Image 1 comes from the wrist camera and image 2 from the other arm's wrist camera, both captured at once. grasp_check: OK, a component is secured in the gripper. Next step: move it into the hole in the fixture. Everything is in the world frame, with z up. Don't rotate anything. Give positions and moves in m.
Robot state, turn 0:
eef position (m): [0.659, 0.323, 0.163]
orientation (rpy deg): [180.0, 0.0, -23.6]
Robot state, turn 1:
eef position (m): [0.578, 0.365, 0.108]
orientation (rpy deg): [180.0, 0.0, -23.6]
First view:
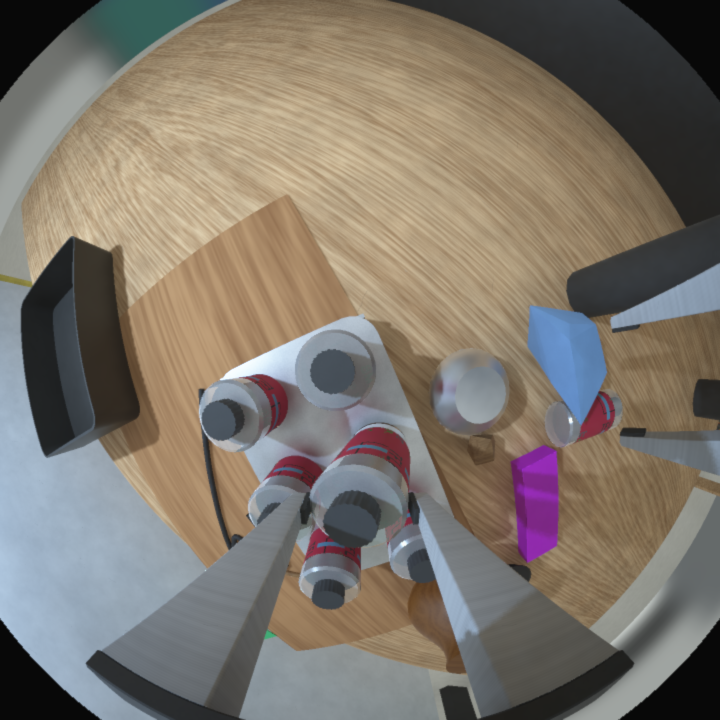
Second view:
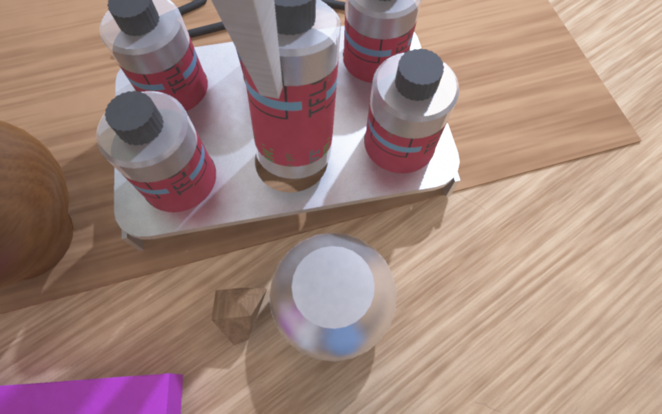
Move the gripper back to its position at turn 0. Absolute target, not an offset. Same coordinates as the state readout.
[0.659, 0.323, 0.163]

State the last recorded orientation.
[180.0, 0.0, -23.6]
